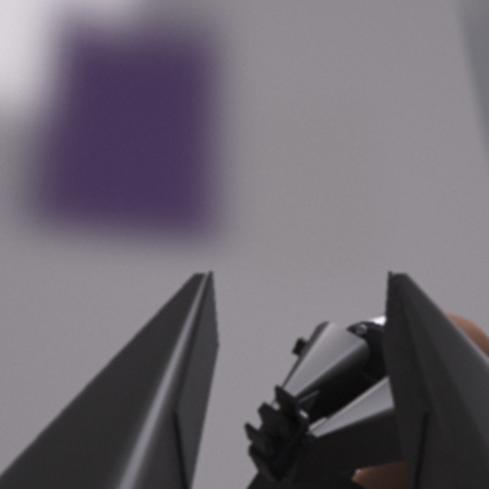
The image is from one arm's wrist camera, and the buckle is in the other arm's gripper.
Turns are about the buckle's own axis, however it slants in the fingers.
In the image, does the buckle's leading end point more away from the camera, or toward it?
Toward
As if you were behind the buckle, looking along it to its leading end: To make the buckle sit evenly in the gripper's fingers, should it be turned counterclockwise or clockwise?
Clockwise
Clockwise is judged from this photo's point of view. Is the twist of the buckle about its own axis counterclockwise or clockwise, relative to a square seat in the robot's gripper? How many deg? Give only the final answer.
4° clockwise
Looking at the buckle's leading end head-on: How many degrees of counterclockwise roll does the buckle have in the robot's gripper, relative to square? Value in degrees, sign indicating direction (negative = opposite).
-4
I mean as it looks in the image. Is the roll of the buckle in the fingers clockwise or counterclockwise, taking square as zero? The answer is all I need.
Clockwise
